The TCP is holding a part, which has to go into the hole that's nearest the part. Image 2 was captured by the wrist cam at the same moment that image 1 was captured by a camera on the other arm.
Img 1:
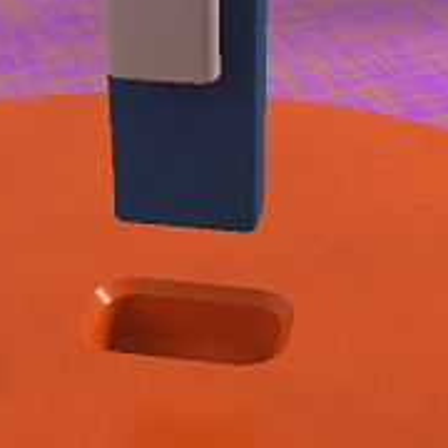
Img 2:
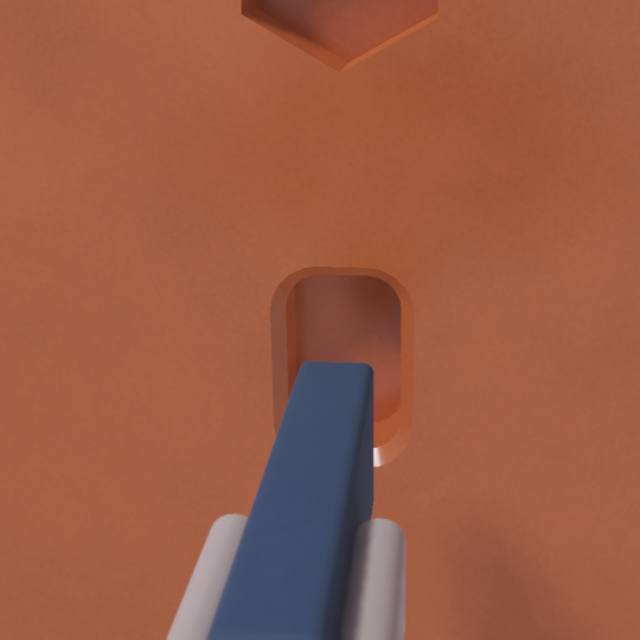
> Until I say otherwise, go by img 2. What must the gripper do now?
It's lined up and straight, so slide it straight in.
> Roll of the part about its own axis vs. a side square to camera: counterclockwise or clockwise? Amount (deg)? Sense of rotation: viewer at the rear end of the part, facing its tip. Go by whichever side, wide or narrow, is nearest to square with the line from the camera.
Counterclockwise, 12 degrees
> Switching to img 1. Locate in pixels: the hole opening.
(187, 319)
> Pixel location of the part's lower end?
(190, 213)
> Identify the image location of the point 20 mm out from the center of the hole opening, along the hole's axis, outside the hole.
(184, 208)
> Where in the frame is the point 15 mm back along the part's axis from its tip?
(188, 121)
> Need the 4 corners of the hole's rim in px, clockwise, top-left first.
(111, 280), (286, 298), (269, 361), (83, 340)
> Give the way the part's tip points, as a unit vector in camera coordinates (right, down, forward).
[0.02, 0.81, 0.58]
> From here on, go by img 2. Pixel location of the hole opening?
(342, 370)
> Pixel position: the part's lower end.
(337, 433)
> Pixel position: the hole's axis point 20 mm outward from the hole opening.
(324, 440)
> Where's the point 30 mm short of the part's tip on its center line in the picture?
(301, 595)
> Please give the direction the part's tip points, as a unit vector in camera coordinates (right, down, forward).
[0.02, -0.27, 0.96]
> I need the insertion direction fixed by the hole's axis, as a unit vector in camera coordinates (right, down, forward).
[0.02, -0.26, 0.96]
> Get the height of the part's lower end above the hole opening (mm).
20.2 mm
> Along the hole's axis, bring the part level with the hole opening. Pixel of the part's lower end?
(354, 363)
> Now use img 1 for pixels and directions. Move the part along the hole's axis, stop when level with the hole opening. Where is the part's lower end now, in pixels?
(192, 326)
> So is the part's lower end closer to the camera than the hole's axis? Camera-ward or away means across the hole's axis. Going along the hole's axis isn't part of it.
Yes
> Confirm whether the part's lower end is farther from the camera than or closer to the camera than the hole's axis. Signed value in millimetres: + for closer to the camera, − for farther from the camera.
2.0
